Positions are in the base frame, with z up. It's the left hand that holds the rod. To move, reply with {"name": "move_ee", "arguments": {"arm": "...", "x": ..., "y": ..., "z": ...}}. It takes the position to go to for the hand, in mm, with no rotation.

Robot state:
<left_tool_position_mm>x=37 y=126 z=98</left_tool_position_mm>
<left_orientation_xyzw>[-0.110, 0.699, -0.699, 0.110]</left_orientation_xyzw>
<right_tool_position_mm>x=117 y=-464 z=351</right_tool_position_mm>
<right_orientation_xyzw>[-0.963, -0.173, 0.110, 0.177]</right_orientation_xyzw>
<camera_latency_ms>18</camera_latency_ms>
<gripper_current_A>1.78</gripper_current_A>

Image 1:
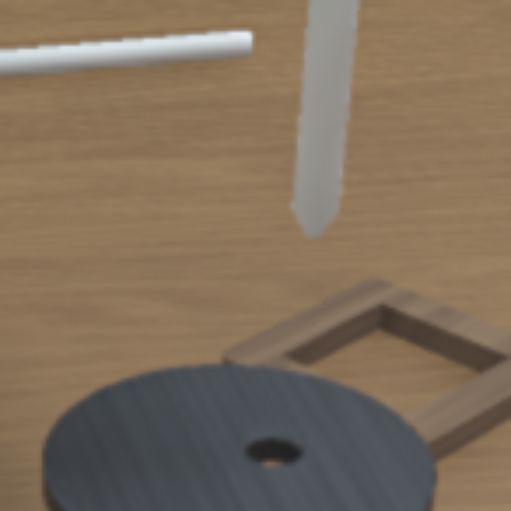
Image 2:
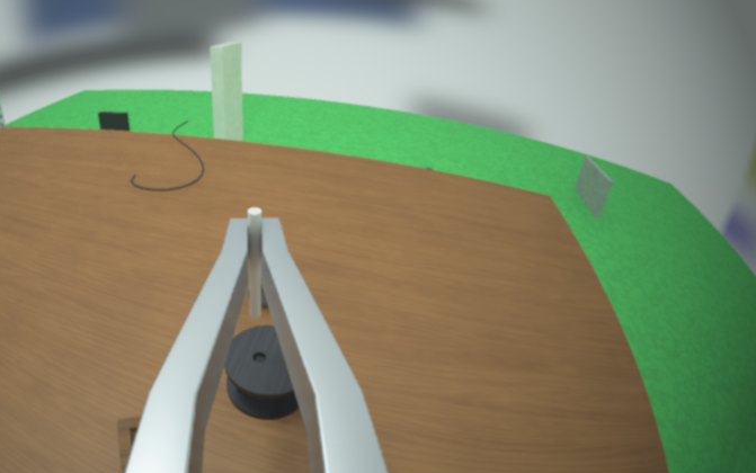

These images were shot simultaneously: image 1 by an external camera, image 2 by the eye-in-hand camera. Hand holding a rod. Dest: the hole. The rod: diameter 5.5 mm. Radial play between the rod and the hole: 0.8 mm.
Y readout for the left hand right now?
126
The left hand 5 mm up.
{"name": "move_ee", "arguments": {"arm": "left", "x": 37, "y": 126, "z": 103}}
